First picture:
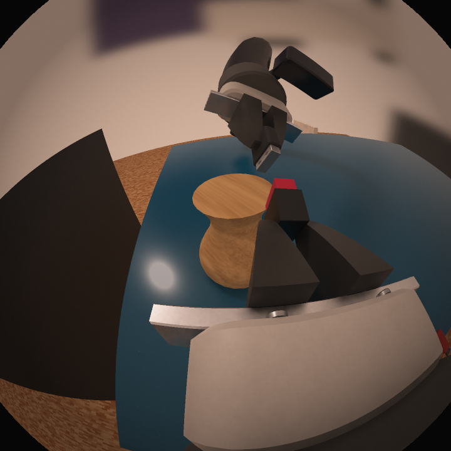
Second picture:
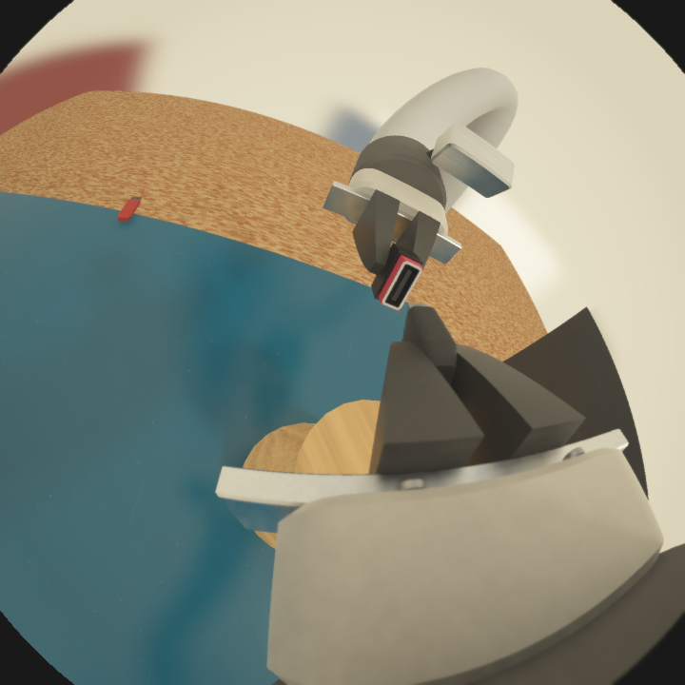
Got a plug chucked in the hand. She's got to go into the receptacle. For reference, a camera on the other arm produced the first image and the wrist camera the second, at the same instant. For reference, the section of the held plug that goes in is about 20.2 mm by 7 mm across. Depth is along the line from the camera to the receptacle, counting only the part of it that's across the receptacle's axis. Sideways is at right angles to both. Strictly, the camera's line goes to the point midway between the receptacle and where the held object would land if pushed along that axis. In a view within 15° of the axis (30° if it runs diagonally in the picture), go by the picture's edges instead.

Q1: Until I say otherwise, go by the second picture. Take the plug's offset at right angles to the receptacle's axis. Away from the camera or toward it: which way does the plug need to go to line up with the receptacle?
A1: toward
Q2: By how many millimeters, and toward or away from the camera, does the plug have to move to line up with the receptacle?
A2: 3.1 mm toward the camera.
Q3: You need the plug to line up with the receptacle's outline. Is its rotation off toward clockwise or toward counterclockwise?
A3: It's off toward counterclockwise.
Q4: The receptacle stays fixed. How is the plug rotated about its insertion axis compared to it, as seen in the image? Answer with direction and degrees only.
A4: counterclockwise 21 degrees
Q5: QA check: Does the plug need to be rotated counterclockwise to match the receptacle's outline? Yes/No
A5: No
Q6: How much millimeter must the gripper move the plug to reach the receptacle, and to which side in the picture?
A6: 3.5 mm to the right
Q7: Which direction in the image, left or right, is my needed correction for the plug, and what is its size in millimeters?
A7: Right, 3.5 mm
